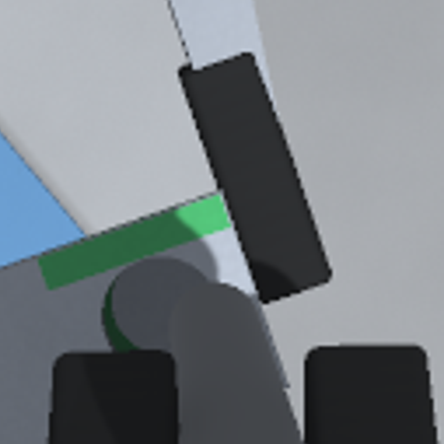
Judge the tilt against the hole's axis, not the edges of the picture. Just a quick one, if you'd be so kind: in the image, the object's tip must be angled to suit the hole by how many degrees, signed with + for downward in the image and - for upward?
+4.5°
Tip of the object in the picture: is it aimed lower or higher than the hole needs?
higher
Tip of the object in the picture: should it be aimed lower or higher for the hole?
lower
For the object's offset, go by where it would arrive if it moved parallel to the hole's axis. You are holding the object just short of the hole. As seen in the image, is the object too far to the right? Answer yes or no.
Yes
